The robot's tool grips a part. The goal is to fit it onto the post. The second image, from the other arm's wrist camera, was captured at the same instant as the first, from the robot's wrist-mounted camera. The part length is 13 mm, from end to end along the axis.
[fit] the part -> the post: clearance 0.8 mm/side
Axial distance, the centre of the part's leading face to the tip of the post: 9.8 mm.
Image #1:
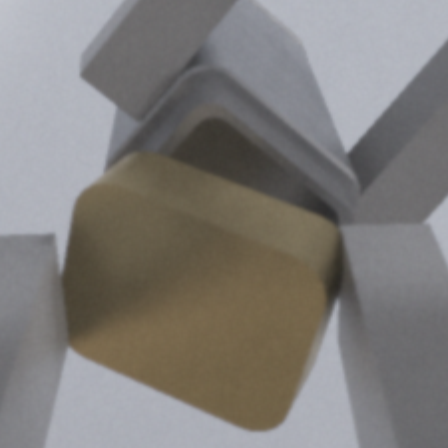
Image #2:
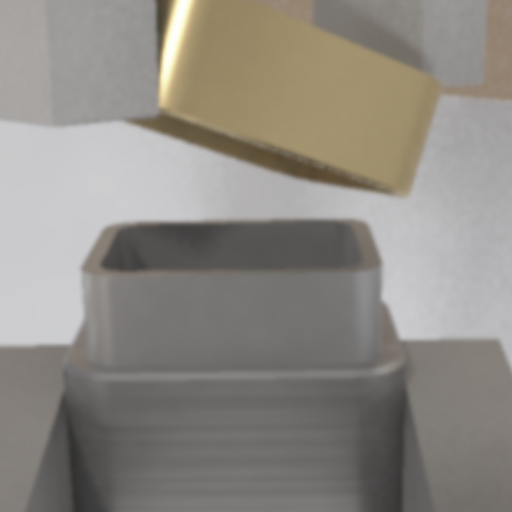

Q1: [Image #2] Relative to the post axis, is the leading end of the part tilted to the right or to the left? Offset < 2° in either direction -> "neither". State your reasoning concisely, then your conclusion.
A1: Leading end at (231, 147)
10 mm back along its center line: (256, 60)
If it were straight, that would be at (229, 55)
The difference has a component of 27.8 px to the right
At about 9.14 px/mm, that's 27.8 / 9.14 = 3.0 mm
Its tail end leans asin(3.0 / 10) = 17° that way, so its leading end points to the left
Answer: Left

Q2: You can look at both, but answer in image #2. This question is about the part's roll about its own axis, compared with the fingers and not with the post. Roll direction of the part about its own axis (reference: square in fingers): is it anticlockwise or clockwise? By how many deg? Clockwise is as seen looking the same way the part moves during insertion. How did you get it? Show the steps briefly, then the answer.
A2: Across its leading end, its midline runs from (85, 98) to (359, 191)
Square in the fingers, that would run from (106, 100) to (333, 186)
So it's rolled about 15° clockwise
Answer: Clockwise, 15°

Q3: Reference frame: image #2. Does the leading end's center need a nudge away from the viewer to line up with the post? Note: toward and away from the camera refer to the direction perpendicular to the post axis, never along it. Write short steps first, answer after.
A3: Image #2: leading end at (231, 147), post at (233, 244)
Image #1: leading end at (215, 269), post at (234, 215)
Let g be the gap along the axis, d the offset away from image #2's camera, and s the offset to the right in image #2
s ≈ 0.1 mm
In image #2 it looks 10.7 mm out along the axis: 0.97 g + 0.25 d = 10.7
In image #1 it looks -3.6 mm across the axis (right is positive): -0.71 d - 0.71 s = -3.6
Solving: g = 9.7 mm, d = 5.0 mm
Answer: No

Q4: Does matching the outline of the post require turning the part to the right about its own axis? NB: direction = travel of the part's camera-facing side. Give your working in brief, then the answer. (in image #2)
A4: Across its leading end, its midline runs from (85, 98) to (359, 191)
Matched to the post, that would run from (77, 102) to (384, 193)
So it's rolled about 27° to the right
Answer: No

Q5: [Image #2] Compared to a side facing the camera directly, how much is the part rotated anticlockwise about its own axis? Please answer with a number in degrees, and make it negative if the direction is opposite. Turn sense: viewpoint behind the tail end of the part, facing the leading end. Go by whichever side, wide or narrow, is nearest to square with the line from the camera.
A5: 26

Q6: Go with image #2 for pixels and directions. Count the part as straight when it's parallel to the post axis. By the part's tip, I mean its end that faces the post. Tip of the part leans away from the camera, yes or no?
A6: No

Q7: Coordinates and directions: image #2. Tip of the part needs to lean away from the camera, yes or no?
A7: Yes

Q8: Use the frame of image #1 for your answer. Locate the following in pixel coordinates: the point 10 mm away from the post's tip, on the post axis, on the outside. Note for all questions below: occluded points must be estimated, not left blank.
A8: (238, 245)

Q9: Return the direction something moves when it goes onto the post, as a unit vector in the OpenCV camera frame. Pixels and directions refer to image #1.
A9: [0.00, -0.44, 0.90]

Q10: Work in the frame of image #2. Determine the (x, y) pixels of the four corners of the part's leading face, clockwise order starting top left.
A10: (44, 95), (135, 100), (429, 203), (300, 181)

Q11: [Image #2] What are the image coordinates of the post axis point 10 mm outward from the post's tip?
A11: (231, 153)

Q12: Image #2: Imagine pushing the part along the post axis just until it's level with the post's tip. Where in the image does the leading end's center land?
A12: (233, 233)

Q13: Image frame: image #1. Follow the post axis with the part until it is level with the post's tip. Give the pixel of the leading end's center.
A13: (213, 239)
